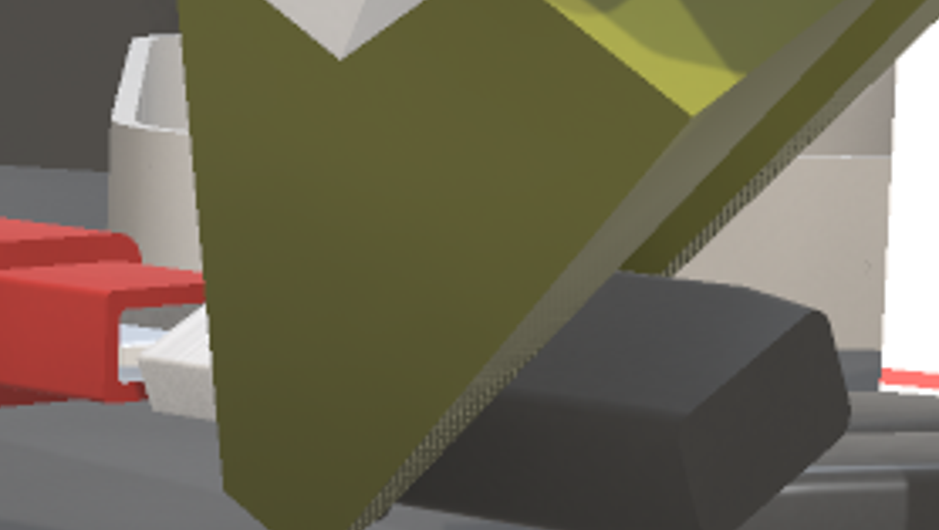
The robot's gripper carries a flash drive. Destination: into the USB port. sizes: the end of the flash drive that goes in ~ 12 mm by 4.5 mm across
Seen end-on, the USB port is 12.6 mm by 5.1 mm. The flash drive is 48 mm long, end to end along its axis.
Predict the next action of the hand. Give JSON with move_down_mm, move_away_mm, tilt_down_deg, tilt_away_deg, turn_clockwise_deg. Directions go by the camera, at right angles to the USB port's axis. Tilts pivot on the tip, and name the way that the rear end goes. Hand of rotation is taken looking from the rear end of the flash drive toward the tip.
{"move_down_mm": 0.1, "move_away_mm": -0.2, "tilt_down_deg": 0, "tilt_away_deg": 0, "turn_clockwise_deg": 26}
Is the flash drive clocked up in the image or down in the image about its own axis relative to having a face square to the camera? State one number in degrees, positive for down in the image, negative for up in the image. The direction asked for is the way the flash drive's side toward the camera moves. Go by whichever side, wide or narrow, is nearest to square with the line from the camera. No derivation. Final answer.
34.9
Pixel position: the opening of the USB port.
x=181, y=340
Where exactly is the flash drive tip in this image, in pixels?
x=197, y=342
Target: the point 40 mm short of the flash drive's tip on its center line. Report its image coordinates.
x=665, y=411
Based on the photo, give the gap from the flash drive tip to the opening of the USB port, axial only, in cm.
0.13 cm
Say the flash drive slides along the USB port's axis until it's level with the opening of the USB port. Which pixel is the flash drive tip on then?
x=183, y=340
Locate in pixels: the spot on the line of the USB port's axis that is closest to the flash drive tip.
x=195, y=342
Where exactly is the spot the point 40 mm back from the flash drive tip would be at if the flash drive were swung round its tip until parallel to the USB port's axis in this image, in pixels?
x=665, y=411
